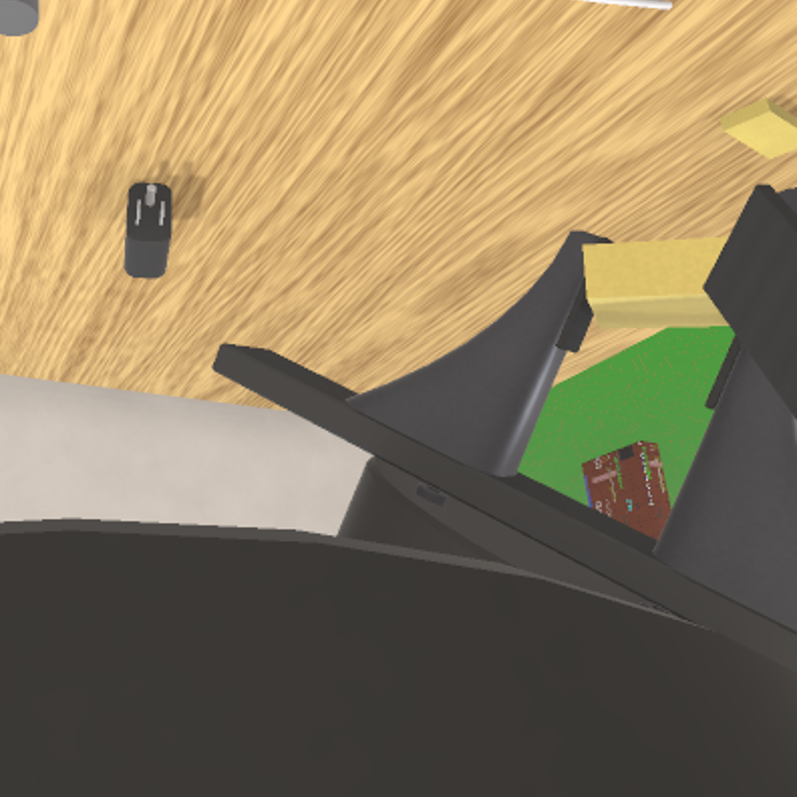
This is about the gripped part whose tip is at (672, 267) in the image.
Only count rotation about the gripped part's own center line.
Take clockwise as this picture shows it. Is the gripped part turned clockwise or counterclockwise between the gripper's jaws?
counterclockwise
